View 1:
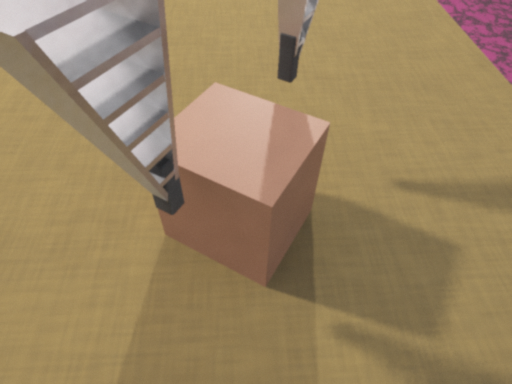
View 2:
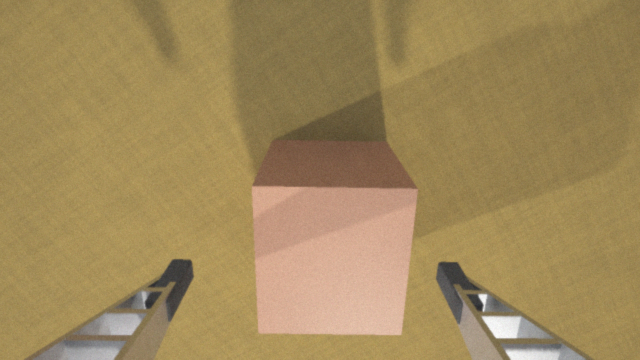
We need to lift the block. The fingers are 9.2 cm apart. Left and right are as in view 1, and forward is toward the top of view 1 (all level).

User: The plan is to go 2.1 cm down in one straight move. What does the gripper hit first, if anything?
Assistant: Nothing
